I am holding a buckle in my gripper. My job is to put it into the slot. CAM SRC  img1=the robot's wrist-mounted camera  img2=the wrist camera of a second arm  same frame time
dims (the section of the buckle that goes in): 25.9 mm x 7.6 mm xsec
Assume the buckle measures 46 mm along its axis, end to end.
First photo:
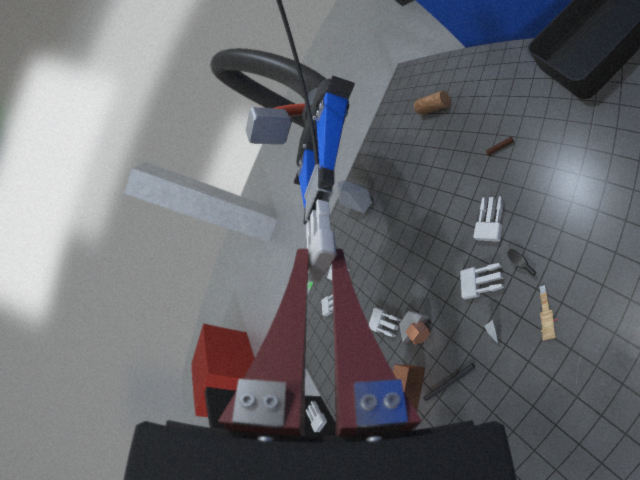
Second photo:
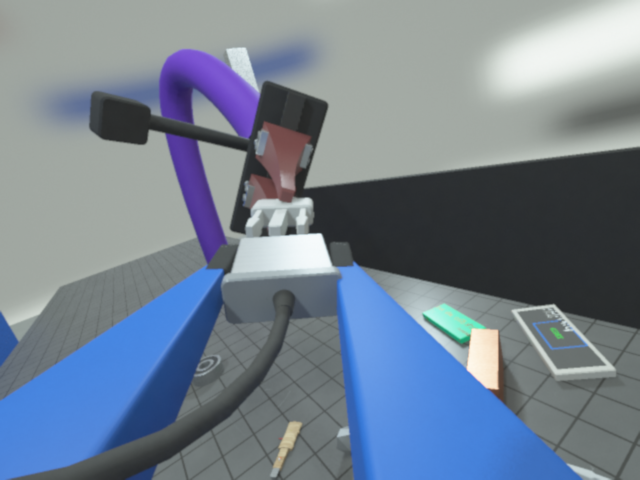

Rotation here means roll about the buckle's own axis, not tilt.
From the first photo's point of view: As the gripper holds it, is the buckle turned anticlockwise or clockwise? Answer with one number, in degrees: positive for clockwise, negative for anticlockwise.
19

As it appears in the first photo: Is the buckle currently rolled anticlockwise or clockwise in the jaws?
clockwise
